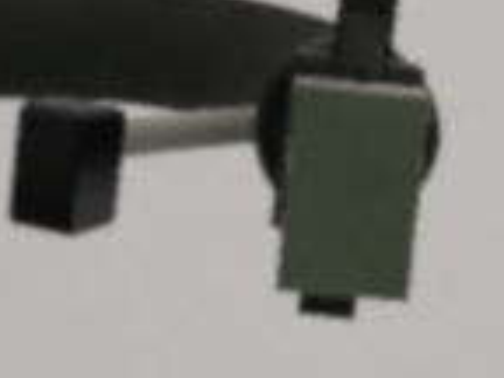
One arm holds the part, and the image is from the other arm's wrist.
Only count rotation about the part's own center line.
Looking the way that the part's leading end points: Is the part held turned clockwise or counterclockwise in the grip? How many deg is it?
Clockwise, 2°

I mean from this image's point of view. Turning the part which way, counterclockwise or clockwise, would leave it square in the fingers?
Clockwise
